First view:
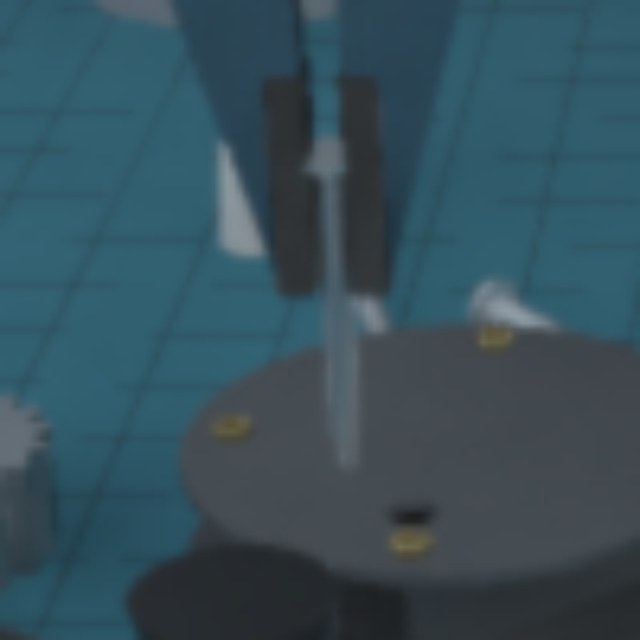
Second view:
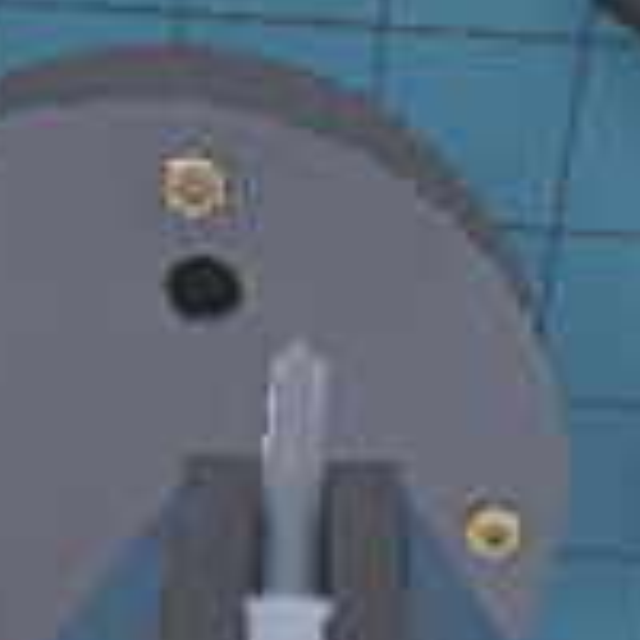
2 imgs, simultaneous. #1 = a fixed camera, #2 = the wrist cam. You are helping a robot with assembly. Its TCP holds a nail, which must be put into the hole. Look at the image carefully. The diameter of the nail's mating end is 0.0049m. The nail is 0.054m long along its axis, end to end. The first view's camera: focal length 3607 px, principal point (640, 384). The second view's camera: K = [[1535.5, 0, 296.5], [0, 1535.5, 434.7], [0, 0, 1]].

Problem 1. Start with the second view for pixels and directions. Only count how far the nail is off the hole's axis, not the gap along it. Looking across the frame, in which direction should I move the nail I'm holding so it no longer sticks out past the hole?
To the left.
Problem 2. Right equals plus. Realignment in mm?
-10.0 mm
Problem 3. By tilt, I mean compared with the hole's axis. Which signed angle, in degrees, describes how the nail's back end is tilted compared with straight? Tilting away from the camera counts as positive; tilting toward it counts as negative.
-2.0°
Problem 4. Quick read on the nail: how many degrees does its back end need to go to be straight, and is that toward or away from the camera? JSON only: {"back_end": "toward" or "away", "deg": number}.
{"back_end": "away", "deg": 2.0}
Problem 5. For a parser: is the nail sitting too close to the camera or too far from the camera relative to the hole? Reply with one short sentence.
It is too far from the camera.
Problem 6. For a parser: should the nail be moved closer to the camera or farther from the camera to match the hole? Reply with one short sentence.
It should be moved closer to the camera.
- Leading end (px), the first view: (348, 473)
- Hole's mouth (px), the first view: (412, 513)
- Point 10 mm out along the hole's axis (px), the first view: (409, 455)
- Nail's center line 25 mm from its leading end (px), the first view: (339, 329)
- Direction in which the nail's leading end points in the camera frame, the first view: [0.02, 0.88, 0.47]
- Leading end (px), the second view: (299, 340)
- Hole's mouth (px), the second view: (203, 291)
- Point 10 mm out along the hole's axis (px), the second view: (195, 334)
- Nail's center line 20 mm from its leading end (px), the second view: (295, 433)
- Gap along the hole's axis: 5.6 mm
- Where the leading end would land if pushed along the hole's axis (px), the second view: (300, 315)
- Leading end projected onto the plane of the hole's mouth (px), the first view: (350, 505)
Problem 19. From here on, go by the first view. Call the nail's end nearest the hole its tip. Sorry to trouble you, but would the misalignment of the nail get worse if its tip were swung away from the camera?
Yes
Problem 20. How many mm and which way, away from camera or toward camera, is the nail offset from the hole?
3.5 mm away from the camera.
